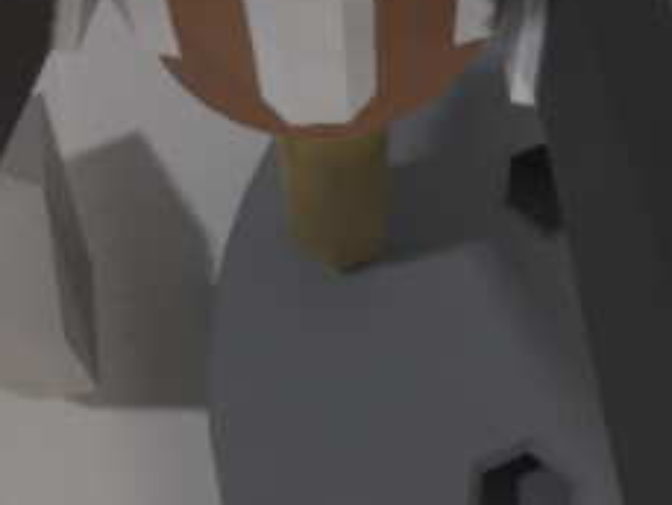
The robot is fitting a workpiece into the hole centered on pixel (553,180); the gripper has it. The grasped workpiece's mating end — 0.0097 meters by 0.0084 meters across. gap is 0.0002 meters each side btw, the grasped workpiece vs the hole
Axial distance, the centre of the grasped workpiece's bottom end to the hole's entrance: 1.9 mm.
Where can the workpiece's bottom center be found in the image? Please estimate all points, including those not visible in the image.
(340, 225)

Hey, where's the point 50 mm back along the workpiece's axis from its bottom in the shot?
(324, 43)

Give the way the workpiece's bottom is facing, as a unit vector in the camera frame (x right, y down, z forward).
[0.02, 0.46, 0.89]

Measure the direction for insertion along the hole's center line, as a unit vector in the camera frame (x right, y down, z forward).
[-0.04, 0.44, 0.90]

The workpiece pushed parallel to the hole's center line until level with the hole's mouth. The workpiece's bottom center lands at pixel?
(340, 230)

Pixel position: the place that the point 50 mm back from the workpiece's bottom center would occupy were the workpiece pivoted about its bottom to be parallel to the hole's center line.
(360, 52)

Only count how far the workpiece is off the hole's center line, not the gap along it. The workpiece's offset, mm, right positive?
-19.0 mm

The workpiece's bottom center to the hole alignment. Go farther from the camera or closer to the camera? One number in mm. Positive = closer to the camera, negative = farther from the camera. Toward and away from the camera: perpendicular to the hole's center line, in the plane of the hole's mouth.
-11.4

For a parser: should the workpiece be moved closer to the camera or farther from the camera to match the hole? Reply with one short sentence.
It should be moved farther from the camera.

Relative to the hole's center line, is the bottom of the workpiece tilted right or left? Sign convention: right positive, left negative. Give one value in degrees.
3.3

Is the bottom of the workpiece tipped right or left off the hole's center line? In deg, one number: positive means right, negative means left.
3.3

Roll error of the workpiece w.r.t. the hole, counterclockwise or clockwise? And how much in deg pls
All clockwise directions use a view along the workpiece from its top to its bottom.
counterclockwise, 2.0°

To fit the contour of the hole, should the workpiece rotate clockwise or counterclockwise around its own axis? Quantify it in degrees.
clockwise, 2.0°
